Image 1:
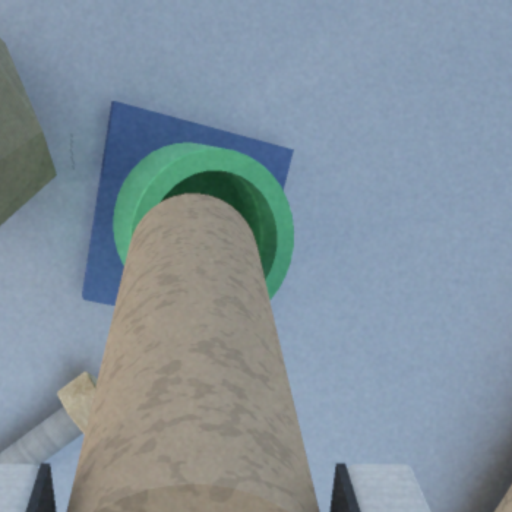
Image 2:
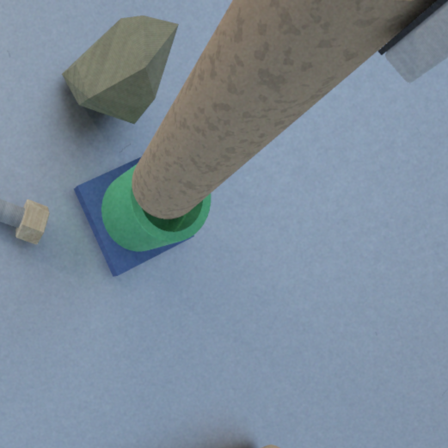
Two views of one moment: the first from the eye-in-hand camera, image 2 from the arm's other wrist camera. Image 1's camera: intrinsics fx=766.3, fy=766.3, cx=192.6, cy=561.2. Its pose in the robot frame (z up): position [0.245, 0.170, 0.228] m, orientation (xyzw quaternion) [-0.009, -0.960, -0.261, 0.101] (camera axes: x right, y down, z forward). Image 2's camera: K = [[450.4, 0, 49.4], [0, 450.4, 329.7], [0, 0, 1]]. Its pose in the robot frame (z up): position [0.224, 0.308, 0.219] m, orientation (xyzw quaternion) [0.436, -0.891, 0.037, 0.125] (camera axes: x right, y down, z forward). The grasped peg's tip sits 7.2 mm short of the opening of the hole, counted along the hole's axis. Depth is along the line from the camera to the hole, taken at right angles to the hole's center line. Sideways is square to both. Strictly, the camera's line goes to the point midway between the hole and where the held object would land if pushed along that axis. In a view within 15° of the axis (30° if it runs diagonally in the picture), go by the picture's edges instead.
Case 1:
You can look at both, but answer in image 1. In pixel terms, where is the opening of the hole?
(213,244)

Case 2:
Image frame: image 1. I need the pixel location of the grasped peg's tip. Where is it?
(193,264)

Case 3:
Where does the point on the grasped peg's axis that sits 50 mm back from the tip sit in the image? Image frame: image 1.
(193,349)

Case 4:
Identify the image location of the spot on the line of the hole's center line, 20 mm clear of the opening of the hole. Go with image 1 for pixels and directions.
(234,258)

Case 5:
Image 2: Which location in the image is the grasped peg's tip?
(167,183)

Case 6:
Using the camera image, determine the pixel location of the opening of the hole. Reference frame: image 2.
(171,196)

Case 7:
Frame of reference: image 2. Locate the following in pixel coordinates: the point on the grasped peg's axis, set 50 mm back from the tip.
(215,125)

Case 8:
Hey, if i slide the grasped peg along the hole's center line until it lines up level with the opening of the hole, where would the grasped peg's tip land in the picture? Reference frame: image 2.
(158,188)

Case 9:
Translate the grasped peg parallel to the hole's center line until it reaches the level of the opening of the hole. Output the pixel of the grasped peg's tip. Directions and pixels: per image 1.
(186,259)

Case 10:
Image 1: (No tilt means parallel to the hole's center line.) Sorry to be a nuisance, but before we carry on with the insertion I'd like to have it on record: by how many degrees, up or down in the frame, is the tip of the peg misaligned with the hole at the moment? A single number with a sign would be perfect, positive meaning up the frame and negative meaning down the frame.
+7°

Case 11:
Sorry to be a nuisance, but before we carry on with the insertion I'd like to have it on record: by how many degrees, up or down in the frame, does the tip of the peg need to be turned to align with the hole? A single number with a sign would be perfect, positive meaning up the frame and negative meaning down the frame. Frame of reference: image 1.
-7°

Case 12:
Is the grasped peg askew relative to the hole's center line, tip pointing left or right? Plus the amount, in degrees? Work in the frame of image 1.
right, 11°

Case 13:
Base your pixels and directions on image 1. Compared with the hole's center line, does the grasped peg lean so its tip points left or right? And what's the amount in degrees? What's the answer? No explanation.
right, 11°

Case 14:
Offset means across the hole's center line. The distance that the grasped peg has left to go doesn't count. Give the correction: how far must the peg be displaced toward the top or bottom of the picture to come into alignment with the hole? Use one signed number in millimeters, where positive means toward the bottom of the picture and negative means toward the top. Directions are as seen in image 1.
-3 mm

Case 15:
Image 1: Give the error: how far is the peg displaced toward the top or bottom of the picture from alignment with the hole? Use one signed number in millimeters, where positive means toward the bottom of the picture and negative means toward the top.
+3 mm

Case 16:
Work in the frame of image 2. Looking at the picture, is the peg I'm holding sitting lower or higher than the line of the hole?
higher

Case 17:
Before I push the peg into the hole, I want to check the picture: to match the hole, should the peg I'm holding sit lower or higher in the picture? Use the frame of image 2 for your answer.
lower
